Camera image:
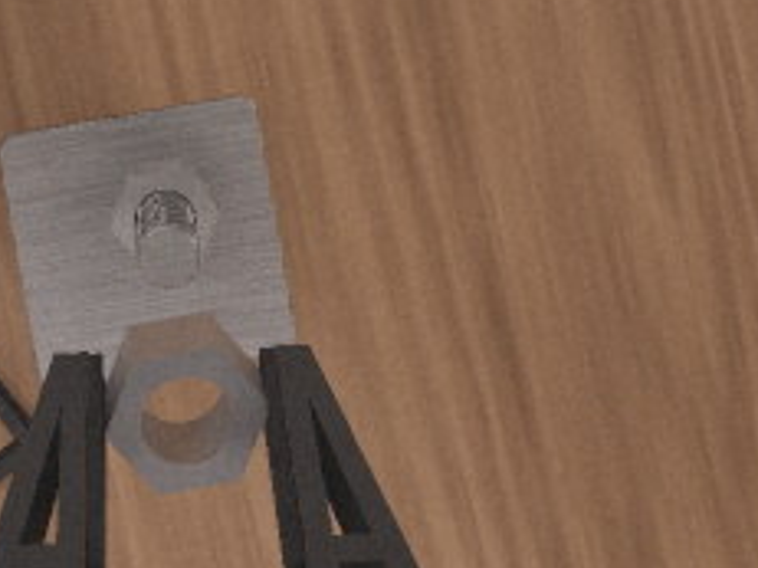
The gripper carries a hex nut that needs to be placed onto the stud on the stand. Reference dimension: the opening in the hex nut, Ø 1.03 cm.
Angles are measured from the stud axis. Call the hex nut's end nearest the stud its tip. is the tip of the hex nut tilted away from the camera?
no
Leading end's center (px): (179, 381)
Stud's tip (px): (168, 258)
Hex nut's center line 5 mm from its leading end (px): (184, 404)
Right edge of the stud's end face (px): (200, 255)
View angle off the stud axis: 18°
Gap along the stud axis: 0.0458 m
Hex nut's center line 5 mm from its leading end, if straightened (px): (180, 399)
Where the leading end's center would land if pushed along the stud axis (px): (168, 257)
